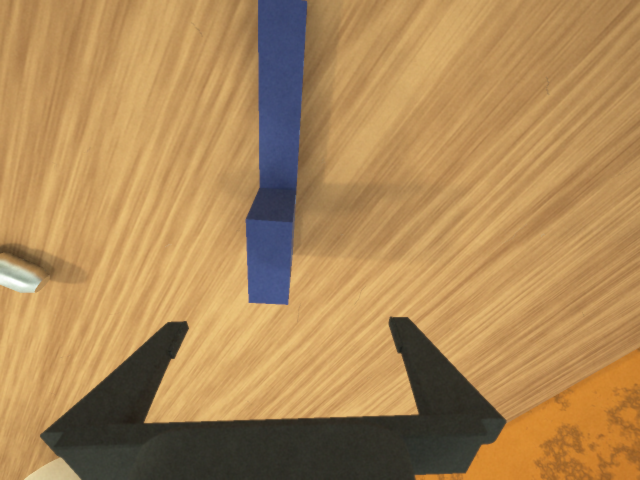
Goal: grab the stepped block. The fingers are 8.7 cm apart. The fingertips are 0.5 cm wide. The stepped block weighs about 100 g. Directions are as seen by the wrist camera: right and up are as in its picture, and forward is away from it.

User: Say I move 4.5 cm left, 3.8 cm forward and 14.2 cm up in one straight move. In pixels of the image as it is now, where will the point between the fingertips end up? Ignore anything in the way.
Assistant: (216, 51)

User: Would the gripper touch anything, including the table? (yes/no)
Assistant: yes

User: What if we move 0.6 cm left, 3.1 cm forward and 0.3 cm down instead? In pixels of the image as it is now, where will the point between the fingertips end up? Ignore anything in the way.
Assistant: (284, 311)

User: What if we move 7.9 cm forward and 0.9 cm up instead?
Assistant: (301, 277)
